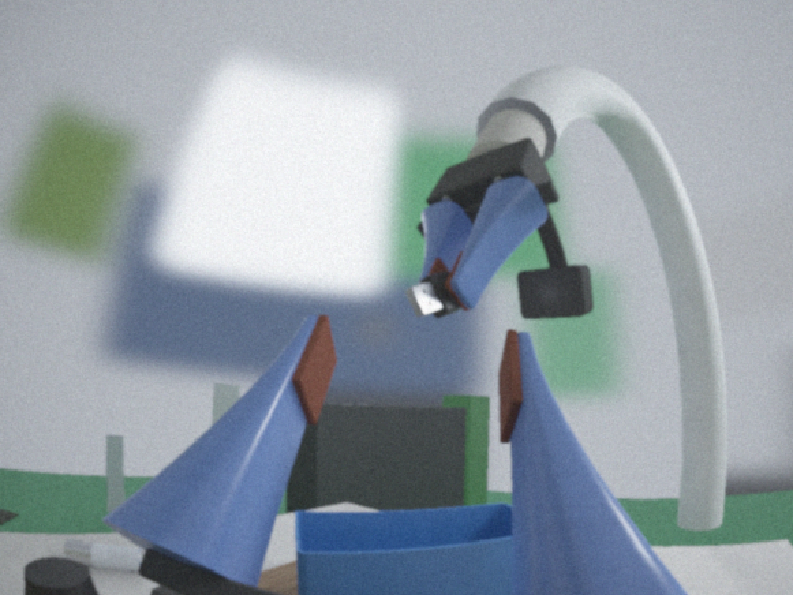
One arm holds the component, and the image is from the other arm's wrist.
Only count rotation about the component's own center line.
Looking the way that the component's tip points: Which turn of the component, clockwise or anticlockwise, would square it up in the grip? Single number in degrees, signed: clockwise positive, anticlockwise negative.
-16.0
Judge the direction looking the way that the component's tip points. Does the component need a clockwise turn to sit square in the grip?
No
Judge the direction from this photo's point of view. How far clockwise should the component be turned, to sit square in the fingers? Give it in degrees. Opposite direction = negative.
+16.0
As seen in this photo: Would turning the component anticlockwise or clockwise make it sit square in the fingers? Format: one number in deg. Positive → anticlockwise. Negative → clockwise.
-16.0
